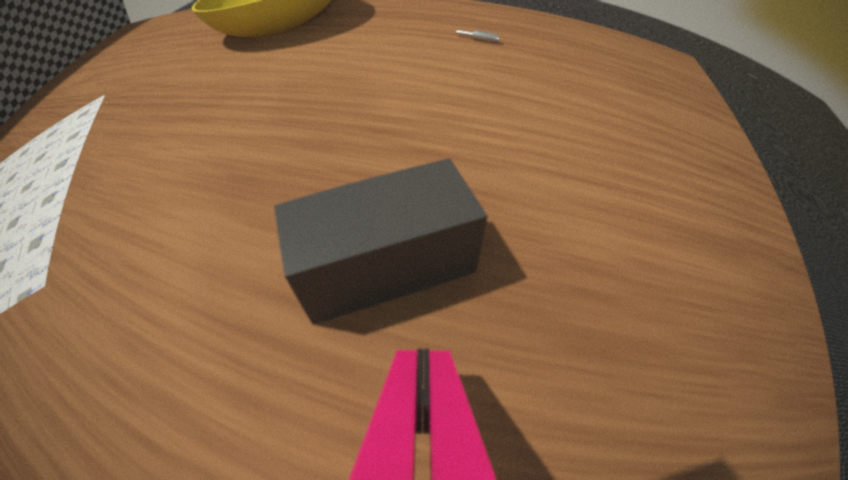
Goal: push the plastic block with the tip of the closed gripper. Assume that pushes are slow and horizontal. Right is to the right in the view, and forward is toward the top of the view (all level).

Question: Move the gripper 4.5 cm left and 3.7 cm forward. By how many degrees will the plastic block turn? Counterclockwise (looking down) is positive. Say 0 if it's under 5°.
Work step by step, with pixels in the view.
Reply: The push goes from (423, 362) to (310, 272).
In the view, it goes mostly left.
The center of mass is at (380, 241).
The push's line passes below the center of mass.
Pushing left, below the center of mass, turns it clockwise.
Answer: -22

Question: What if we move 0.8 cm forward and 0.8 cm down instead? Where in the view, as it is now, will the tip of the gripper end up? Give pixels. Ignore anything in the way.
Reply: (424, 350)

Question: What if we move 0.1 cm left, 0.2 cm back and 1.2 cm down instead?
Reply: (419, 376)

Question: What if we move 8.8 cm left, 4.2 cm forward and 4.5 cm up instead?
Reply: (178, 187)

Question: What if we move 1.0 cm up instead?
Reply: (423, 352)

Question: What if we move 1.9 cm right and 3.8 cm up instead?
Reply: (496, 314)
